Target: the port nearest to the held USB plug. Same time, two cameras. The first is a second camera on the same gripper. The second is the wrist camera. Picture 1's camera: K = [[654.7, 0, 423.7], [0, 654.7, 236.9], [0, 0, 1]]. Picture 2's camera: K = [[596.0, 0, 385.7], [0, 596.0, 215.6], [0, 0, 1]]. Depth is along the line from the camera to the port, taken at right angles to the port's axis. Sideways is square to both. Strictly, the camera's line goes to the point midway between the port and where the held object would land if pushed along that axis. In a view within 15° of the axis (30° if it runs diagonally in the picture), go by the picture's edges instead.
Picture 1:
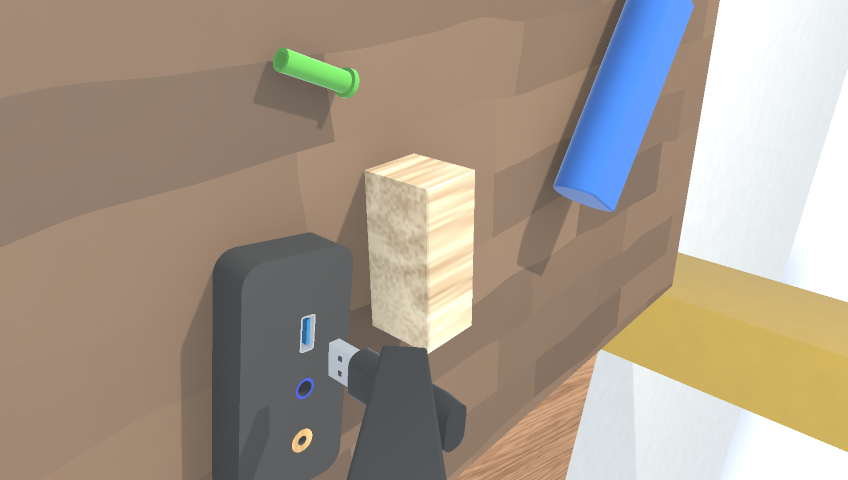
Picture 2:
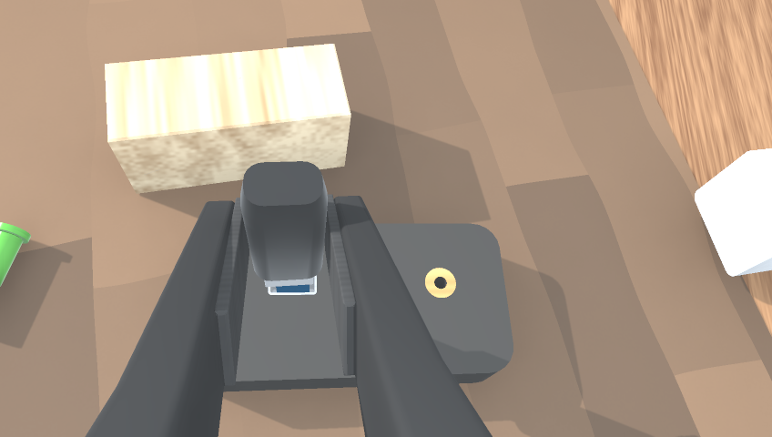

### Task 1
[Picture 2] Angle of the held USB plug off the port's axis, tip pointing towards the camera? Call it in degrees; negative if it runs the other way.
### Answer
0
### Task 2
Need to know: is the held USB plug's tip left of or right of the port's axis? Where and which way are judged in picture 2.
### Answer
Left
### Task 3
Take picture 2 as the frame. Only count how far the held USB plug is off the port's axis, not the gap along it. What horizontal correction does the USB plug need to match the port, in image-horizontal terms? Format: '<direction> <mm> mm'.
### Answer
right 0.8 mm
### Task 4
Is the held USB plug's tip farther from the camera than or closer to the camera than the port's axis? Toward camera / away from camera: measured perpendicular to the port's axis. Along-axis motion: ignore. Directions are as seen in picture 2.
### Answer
Closer
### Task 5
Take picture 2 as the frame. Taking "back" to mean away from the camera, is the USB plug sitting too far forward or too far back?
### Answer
too far forward
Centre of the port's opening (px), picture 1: (307, 333)
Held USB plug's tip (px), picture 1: (333, 356)
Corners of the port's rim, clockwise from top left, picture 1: (302, 318), (314, 315), (312, 347), (301, 351)
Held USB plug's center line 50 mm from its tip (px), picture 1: (453, 427)
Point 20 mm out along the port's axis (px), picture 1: (346, 356)
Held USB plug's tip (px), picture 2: (289, 277)
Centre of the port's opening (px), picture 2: (292, 284)
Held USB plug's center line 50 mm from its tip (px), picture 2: (283, 185)
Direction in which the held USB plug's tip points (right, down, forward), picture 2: [-0.13, 0.42, 0.90]
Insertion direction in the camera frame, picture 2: [-0.12, 0.42, 0.90]
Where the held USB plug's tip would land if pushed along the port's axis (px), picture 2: (290, 299)
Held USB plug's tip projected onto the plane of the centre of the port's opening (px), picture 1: (297, 335)
